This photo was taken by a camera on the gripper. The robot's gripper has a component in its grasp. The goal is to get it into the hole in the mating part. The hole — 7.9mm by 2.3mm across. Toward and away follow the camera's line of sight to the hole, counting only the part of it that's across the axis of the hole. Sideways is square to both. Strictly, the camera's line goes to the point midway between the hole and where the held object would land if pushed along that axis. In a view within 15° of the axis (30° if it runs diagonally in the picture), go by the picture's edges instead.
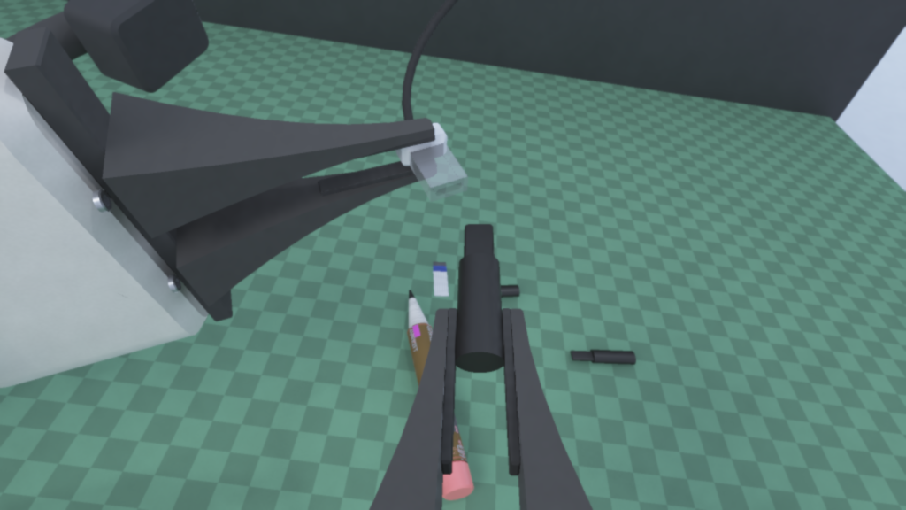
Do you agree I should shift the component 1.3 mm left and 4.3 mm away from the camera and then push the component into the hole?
Not yet. That move goes the wrong way. Swing the component's rear end 19.8 degrees right and 21.6 degrees away from the camera, pivoting on its tip. Shift the component 1.3 mm left and 4.3 mm toward the camera. Then slide it straight in.
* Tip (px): (478, 226)
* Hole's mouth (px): (449, 189)
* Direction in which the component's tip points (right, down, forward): [0.03, -0.68, 0.73]
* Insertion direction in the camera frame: [-0.42, -0.74, 0.53]
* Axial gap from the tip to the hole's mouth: 12.5 mm
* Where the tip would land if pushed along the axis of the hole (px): (458, 195)
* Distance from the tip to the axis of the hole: 4.5 mm
